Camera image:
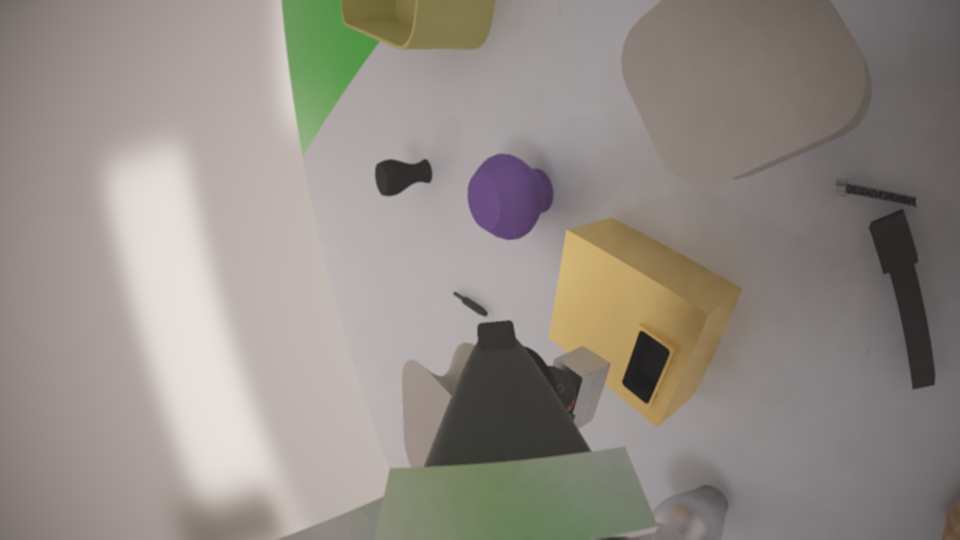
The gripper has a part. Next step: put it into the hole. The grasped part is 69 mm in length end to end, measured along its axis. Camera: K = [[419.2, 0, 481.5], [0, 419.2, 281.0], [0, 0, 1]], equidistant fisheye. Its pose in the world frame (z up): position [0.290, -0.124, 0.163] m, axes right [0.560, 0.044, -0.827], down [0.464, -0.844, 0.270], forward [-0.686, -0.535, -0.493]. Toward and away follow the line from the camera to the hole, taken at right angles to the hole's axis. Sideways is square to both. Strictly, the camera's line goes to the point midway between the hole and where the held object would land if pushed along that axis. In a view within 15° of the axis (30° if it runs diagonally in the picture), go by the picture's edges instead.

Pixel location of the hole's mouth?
[644, 368]

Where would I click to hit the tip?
[589, 383]

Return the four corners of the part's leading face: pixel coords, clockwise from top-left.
[584, 345], [611, 363], [593, 419], [569, 401]

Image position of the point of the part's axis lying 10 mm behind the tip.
[572, 392]

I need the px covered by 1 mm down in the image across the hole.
2.3

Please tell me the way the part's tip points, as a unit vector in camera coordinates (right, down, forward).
[0.80, -0.19, 0.57]

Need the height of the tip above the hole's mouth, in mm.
26.7

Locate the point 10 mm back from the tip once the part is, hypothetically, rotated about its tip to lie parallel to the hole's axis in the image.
[571, 394]

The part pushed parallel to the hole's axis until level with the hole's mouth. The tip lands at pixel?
[630, 358]

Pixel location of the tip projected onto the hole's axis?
[603, 396]

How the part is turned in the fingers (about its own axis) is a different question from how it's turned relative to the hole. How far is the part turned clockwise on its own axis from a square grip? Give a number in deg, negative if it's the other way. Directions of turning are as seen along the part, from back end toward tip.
10

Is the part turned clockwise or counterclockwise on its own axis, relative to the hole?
counterclockwise

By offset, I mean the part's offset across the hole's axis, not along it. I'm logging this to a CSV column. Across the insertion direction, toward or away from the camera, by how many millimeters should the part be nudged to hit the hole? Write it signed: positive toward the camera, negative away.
3.6

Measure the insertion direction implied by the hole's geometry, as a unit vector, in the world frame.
[0.00, 0.00, -1.00]

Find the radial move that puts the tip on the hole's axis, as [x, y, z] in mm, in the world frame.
[8.0, -0.2, 0.0]

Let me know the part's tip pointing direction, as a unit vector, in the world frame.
[-0.03, -0.11, -0.99]

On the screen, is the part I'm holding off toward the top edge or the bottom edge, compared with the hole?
top

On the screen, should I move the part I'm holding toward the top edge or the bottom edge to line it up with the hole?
bottom

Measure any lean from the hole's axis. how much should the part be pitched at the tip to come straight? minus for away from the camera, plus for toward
+6°

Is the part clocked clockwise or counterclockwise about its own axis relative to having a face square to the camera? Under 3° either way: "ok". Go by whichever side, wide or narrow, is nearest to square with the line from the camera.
counterclockwise
